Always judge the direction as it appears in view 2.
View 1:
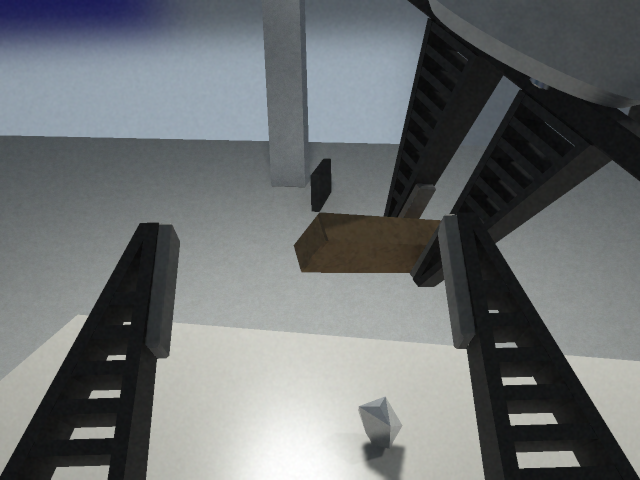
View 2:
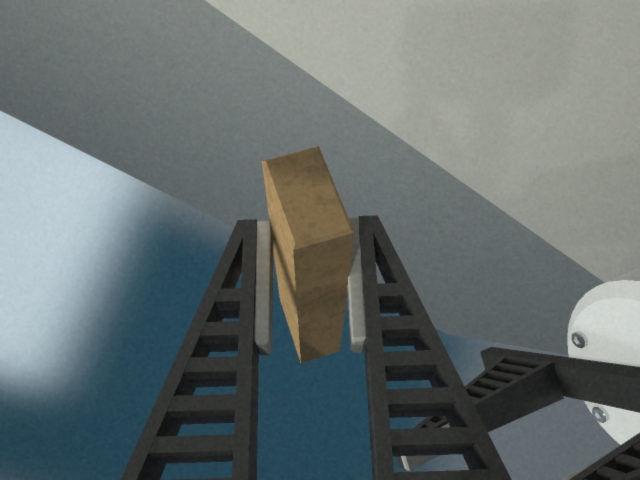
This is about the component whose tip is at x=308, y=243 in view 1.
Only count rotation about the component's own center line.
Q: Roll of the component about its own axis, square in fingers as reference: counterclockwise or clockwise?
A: Counterclockwise

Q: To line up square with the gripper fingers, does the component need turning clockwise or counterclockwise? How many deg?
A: 17° clockwise
